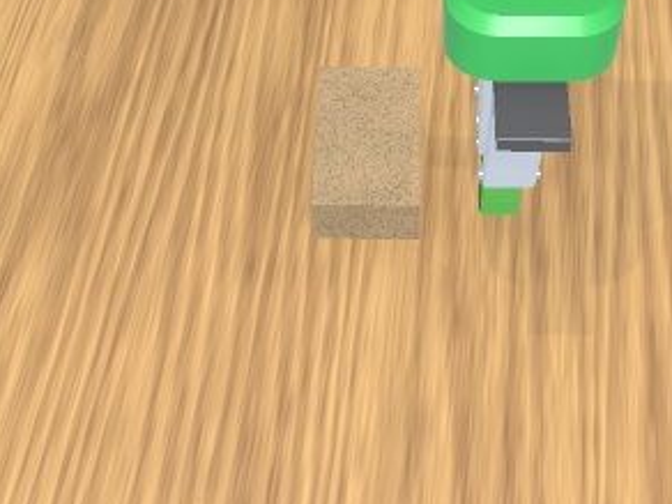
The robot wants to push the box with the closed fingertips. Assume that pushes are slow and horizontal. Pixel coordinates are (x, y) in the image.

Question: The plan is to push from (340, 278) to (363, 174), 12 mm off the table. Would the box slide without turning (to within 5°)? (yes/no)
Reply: yes
